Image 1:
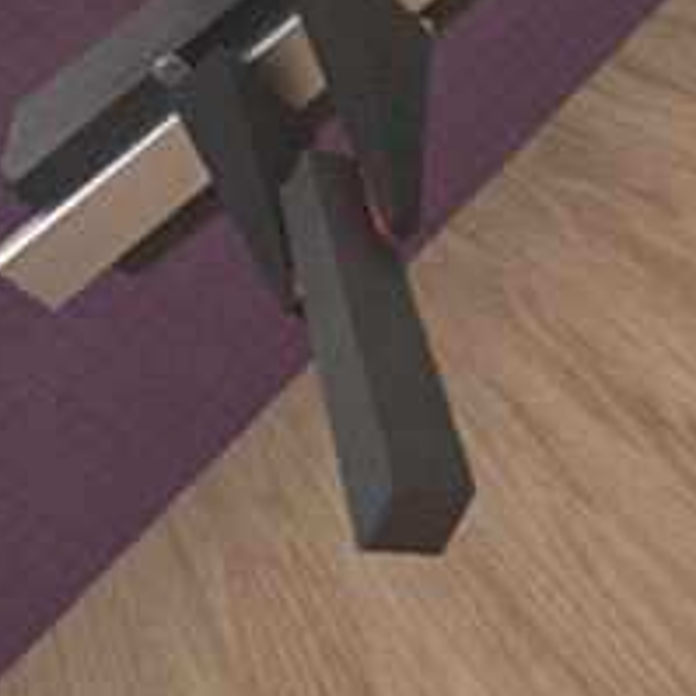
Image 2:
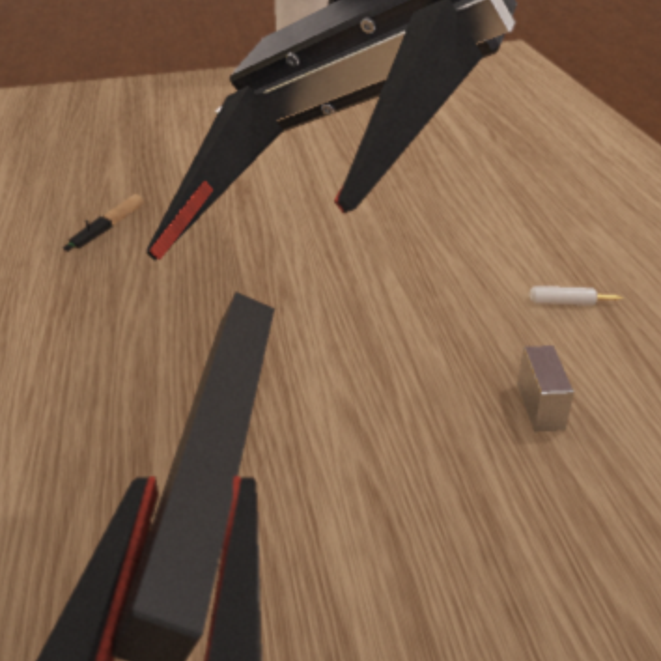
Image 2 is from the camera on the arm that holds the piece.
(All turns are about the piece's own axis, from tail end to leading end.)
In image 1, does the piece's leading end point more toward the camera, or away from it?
toward

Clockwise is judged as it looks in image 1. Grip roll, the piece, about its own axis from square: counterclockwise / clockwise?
counterclockwise

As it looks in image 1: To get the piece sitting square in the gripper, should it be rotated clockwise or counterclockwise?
clockwise

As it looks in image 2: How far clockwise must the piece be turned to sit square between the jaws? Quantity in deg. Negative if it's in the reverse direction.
-26
